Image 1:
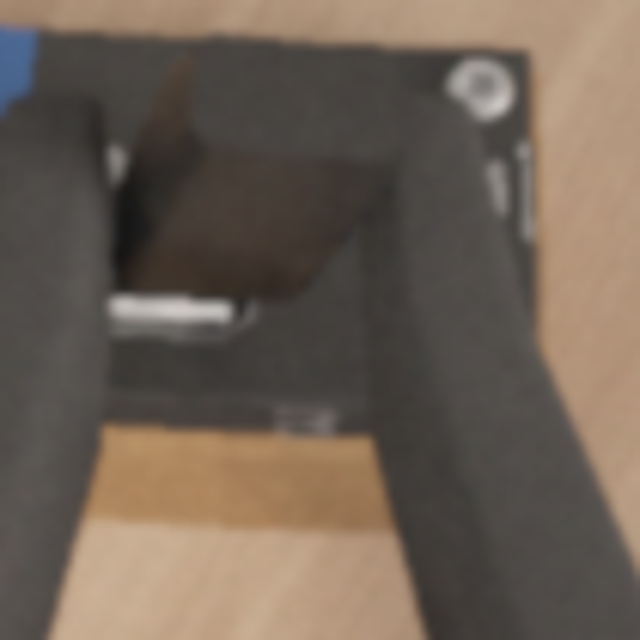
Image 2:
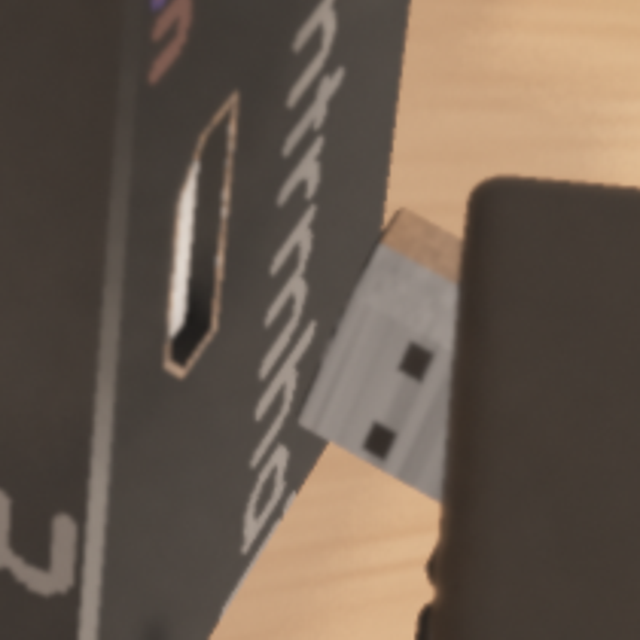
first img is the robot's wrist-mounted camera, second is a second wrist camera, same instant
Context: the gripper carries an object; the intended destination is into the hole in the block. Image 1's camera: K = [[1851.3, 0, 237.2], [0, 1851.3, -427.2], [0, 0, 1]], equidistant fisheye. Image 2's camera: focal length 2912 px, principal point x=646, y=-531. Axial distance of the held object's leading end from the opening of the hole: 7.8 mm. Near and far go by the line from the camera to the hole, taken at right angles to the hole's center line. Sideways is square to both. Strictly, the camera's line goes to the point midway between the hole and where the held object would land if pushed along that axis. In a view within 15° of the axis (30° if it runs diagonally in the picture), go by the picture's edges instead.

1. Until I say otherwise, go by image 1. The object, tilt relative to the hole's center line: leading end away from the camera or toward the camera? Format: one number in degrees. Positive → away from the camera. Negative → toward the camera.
+2

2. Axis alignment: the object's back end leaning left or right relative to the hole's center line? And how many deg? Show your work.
Leading end at x=184, y=278
30 mm back along its center line: x=267, y=146
If it were straight, that would be at x=174, y=137
The difference has a component of 92.3 px right
At about 13.62 px/mm, that's 92.3 / 13.62 = 6.8 mm
Its back end leans asin(6.8 / 30) = 13° that way, so its leading end points left
Answer: 13° right

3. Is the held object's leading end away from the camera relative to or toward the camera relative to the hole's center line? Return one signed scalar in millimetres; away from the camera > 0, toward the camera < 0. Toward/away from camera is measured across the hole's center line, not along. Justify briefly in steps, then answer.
Image 1: leading end at x=184, y=278, hole at x=166, y=306
Image 2: leading end at x=339, y=327, hole at x=198, y=248
Let g be the gap along the axis, d the offset away from image 1's camera, and s the offset to the right in image 1
s ≈ 1.8 mm
In image 1 it looks 2.3 mm out along the axis: 0.34 g + 0.94 d - 0.01 s = 2.3
In image 2 it looks 7.8 mm out along the axis: 0.96 g + 0.18 d + 0.23 s = 7.8
Solving: g = 7.8 mm, d = -0.3 mm
Answer: -0.3

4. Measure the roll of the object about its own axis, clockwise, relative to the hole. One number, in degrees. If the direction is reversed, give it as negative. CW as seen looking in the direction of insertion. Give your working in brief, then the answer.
Across its leading end, its midline runs from x=105, y=271 to x=262, y=284
Matched to the hole, that would run from x=105, y=267 to x=262, y=288
So it's rolled about 3° counterclockwise
Answer: -3
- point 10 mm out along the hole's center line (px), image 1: x=163, y=268
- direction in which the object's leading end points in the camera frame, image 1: [-0.23, 0.65, 0.73]
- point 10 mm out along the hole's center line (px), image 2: x=384, y=313
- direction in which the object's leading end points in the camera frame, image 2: [-0.88, -0.45, 0.12]
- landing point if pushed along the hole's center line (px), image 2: x=196, y=276
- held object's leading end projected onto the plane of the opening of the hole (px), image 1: x=186, y=307
